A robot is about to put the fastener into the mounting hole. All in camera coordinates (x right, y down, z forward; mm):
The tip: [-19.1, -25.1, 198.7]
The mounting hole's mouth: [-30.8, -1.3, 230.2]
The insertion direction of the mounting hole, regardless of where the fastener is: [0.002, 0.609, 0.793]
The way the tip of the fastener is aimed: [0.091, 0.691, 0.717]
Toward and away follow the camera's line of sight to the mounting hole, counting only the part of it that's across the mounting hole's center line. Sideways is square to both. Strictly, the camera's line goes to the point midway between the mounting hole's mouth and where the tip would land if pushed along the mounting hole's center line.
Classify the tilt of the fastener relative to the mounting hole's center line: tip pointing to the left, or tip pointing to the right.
right
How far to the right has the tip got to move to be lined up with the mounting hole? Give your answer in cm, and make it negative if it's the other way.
-1.15
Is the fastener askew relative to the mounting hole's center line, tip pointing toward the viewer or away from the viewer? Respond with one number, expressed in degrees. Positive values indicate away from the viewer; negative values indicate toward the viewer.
-7
